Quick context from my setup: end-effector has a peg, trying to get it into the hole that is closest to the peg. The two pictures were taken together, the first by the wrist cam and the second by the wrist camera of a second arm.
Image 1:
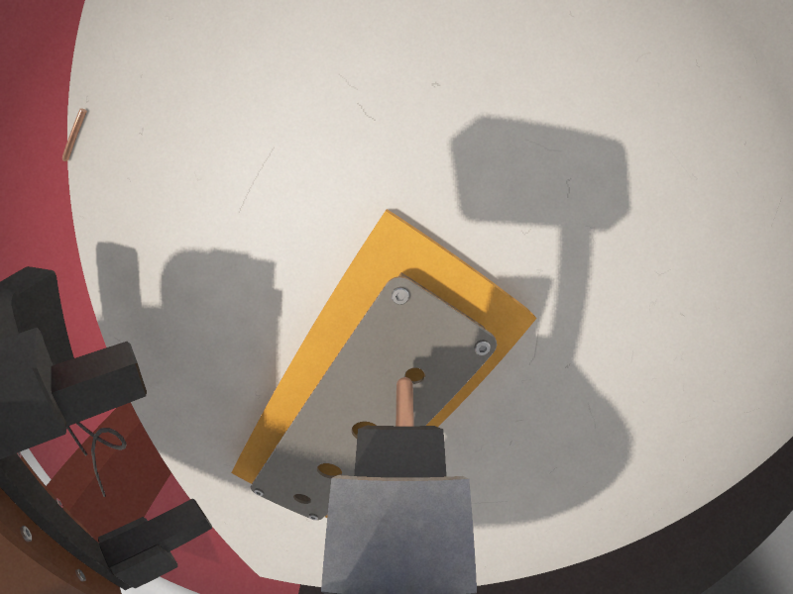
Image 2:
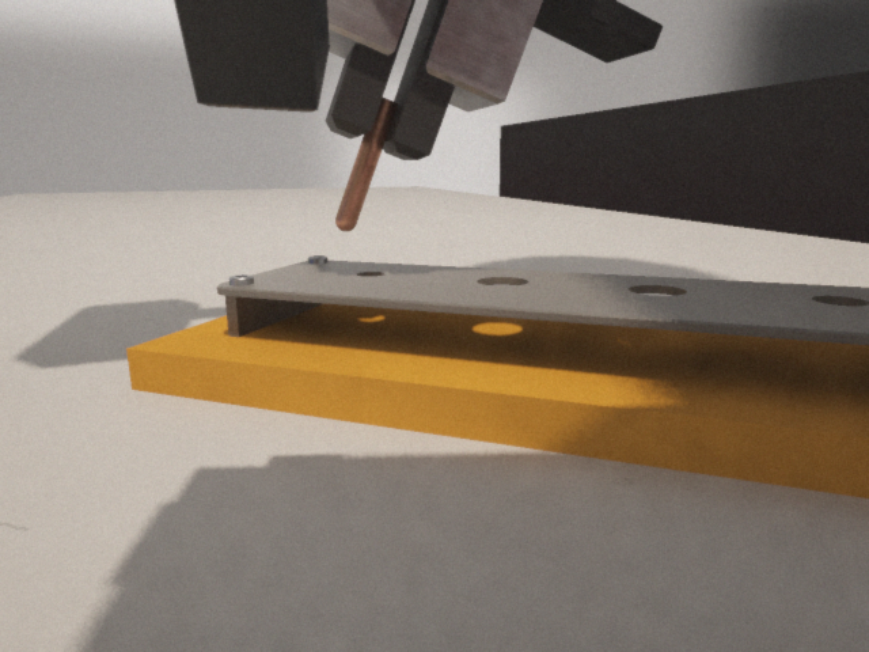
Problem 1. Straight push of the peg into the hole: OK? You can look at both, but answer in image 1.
Not yet. Swing the peg's back end 21 degrees to the near side, pivoting on its tip. Move the peg 3.4 mm right and 7.1 mm to the far side. Then push it straight in.
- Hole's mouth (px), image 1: (414, 376)
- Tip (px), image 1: (404, 378)
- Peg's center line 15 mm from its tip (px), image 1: (404, 421)
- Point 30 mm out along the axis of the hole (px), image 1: (418, 436)
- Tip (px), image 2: (342, 231)
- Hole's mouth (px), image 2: (370, 273)
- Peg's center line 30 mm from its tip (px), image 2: (384, 107)
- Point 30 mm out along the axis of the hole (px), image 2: (366, 149)
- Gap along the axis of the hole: 11.2 mm
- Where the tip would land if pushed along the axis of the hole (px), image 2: (344, 277)
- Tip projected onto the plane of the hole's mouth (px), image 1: (404, 360)

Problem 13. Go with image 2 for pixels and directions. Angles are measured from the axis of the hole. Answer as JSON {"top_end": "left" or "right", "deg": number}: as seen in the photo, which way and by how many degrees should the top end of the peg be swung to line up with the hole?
{"top_end": "left", "deg": 21}

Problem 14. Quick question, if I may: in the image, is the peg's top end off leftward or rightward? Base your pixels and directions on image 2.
It is off 21° rightward.
